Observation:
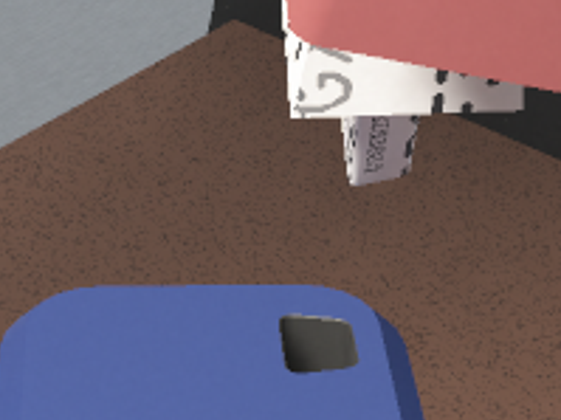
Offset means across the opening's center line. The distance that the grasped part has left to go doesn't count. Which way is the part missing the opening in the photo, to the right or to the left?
It's missing it to the right.

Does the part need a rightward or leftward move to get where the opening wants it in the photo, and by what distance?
Leftward, 2.9 mm

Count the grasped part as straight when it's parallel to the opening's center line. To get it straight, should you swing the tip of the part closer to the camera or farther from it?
closer

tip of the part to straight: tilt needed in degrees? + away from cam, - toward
-28.5°

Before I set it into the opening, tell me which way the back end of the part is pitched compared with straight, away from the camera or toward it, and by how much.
Toward the camera by 28.5°
